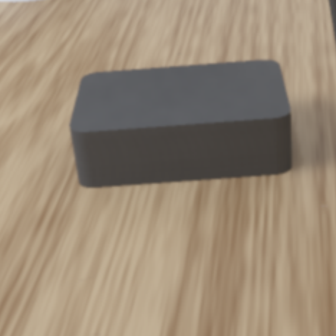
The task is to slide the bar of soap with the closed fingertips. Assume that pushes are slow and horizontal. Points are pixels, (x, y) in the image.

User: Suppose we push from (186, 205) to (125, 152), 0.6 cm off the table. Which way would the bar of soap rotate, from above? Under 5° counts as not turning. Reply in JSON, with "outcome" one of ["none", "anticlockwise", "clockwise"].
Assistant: {"outcome": "clockwise"}
